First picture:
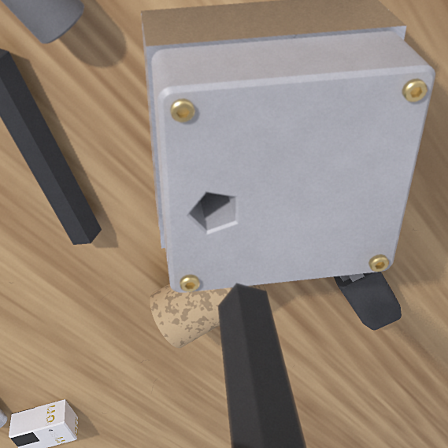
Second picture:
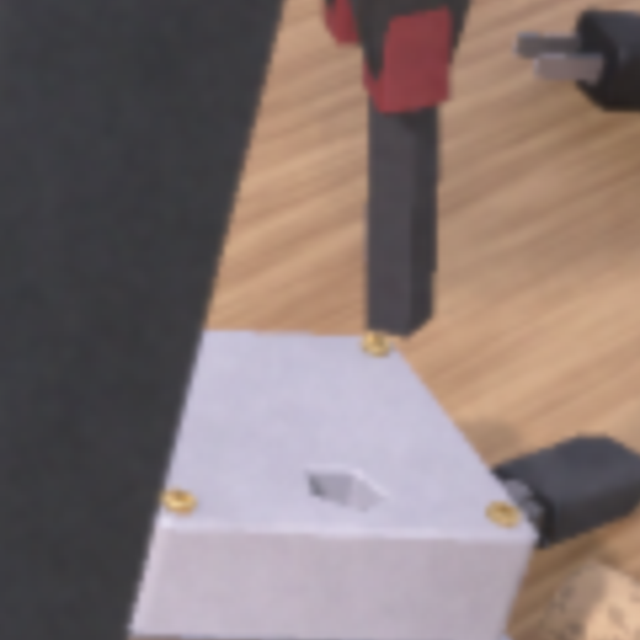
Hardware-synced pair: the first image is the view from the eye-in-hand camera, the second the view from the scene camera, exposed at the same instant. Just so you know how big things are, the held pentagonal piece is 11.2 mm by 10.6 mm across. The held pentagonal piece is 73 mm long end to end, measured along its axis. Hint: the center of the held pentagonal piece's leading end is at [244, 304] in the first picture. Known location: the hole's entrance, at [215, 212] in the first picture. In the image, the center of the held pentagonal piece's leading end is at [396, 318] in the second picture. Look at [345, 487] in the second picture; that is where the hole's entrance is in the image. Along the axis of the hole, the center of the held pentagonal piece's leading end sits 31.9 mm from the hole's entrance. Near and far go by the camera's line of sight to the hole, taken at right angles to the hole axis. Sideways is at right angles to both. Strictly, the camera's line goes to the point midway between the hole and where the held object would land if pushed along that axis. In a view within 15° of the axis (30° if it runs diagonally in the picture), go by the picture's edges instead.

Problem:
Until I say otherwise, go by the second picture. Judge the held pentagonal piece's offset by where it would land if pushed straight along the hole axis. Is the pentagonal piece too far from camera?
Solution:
Yes
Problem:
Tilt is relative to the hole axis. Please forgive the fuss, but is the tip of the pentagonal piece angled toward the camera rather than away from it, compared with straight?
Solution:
No
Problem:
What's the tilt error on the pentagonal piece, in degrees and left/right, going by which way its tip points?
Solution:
12° right
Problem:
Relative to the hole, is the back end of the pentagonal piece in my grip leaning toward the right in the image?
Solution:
No
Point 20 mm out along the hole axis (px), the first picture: [228, 266]
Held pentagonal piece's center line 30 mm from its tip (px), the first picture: [260, 395]
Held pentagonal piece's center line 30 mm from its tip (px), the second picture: [399, 169]
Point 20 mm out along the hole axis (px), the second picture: [377, 385]
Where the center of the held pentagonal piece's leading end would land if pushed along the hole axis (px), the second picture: [344, 482]
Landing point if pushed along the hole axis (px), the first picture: [220, 213]
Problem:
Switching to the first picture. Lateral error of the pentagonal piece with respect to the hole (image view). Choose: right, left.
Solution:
Right
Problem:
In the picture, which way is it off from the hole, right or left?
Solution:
right
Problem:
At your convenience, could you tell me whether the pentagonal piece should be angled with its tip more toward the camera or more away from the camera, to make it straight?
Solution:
Toward
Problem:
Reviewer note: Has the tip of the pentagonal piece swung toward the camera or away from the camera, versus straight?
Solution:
The tip has swung 18° away from the camera.
